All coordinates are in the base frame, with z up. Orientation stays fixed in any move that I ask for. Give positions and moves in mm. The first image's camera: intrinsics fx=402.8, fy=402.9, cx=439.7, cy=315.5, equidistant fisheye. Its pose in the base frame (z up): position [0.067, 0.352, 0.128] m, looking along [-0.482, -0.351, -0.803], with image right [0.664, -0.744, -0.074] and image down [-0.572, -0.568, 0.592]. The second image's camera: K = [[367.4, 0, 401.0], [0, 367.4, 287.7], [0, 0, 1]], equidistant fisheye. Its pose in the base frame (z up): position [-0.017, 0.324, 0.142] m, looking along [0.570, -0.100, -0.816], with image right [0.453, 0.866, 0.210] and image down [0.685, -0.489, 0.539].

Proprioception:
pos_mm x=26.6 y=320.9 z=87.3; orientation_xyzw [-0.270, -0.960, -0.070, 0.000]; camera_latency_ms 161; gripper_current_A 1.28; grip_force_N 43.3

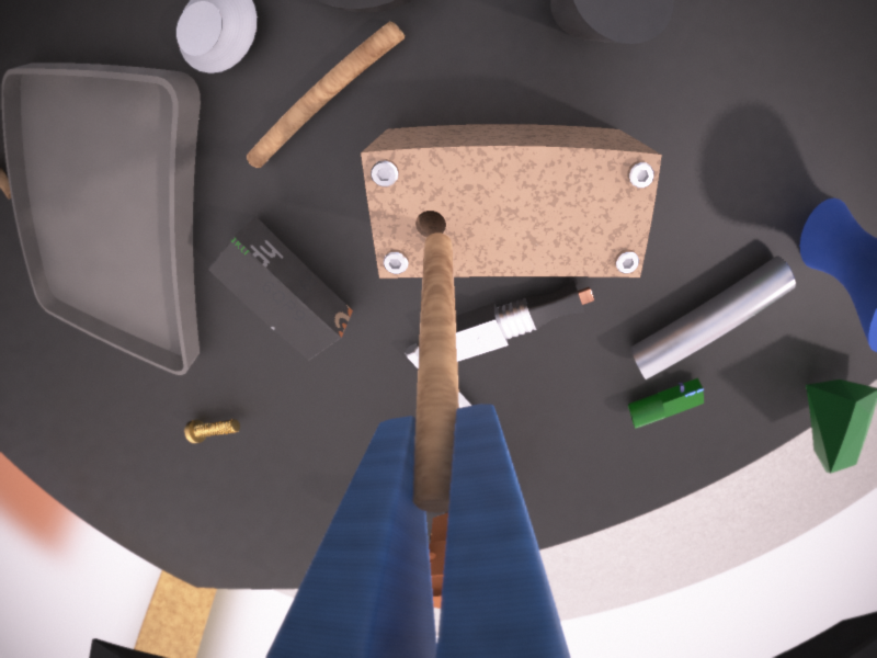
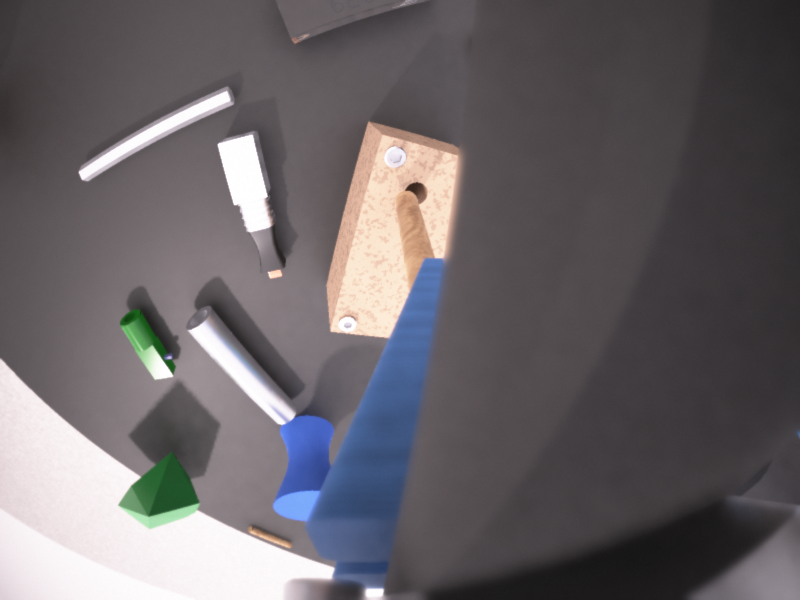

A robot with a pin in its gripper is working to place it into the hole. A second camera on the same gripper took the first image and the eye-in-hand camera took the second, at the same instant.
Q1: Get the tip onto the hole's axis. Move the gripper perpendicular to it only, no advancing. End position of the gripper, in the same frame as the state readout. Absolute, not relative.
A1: x=27.8 y=324.9 z=87.3
